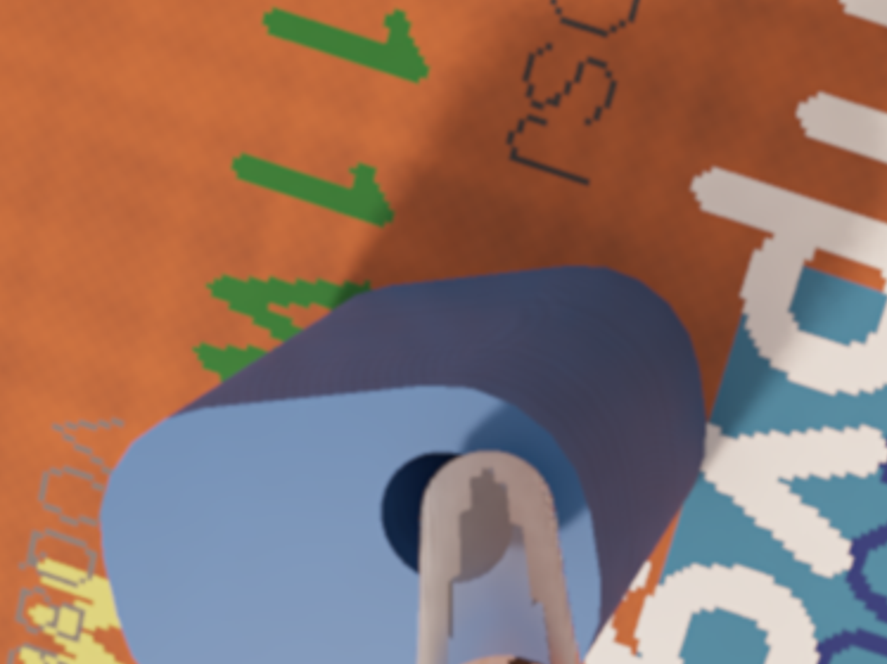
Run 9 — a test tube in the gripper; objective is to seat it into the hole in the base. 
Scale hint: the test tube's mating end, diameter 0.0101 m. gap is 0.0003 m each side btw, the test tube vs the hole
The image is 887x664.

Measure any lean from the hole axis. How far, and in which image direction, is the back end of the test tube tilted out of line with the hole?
15° to the right
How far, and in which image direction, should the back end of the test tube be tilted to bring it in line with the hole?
15° to the left
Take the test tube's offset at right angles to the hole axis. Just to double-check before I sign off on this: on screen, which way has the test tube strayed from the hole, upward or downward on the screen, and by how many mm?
Upward, 1.3 mm
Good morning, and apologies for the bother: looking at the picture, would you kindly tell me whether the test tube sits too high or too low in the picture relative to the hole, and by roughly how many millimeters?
Too high, by 1.3 mm
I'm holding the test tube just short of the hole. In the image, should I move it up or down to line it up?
down
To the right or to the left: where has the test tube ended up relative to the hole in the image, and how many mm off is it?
To the right, 4.0 mm
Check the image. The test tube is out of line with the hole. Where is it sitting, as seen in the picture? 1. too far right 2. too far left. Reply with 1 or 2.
1
